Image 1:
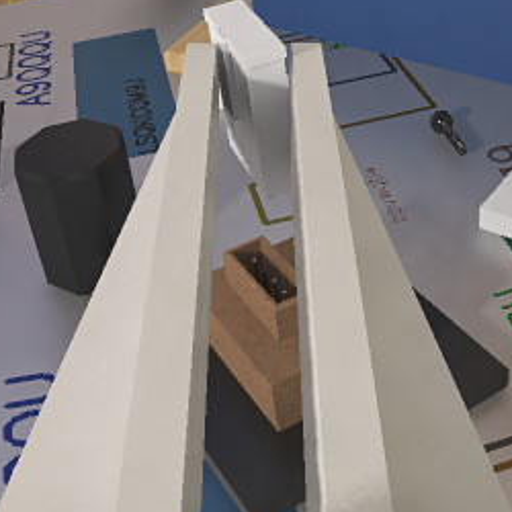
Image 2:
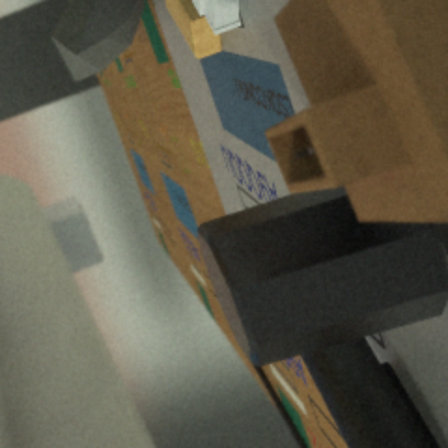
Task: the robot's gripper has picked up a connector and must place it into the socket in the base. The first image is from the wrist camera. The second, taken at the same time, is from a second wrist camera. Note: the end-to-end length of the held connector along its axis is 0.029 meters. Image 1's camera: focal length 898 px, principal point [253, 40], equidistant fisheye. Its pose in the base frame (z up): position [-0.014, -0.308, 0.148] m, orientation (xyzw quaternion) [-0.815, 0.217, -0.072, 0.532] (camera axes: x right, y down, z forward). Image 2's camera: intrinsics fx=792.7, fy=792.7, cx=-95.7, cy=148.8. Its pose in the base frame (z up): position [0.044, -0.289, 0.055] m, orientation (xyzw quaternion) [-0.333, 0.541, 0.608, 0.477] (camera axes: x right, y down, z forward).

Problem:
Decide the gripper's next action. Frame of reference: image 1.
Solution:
Swing the connector's tail end 2 degrees away from the camera, pivoting on its leading end. Turn it 8 degrees counterclockwise, as seen from its tail end. Shift the connector 1.9 mm left and 4.4 mm away from the camera. Then push it straight in.
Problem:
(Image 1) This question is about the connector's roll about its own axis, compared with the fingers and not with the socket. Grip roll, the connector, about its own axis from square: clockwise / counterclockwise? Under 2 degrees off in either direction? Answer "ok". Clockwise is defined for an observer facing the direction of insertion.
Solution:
Counterclockwise
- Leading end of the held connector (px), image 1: [264, 166]
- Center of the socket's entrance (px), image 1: [268, 270]
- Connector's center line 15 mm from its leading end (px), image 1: [253, 98]
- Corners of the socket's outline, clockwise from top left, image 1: [230, 251], [260, 239], [309, 289], [277, 304]
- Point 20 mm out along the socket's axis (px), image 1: [257, 191]
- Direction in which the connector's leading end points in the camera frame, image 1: [0.14, 0.88, 0.46]
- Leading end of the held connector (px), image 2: [89, 225]
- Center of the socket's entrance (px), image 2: [294, 156]
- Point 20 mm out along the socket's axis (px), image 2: [148, 204]
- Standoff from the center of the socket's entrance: 28.4 mm
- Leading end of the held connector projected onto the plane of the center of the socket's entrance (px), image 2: [303, 153]
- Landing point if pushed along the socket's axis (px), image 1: [279, 282]
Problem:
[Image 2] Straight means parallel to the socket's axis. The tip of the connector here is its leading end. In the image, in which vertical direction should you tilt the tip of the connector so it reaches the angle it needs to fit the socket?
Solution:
Down
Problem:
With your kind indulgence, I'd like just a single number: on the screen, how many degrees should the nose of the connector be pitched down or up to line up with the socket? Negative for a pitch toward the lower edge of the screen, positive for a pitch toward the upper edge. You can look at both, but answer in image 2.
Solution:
-2°
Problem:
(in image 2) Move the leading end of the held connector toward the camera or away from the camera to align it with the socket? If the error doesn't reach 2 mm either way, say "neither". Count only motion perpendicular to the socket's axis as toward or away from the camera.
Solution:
Away
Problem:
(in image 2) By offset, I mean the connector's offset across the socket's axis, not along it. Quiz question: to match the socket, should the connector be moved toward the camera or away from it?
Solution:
Away from it
